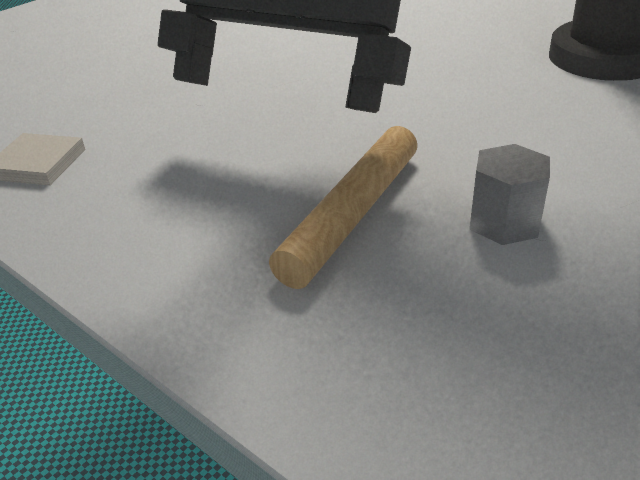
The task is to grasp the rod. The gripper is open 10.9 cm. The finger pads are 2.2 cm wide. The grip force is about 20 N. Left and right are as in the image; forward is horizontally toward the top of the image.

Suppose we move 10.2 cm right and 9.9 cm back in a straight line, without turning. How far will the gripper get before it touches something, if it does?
All the way
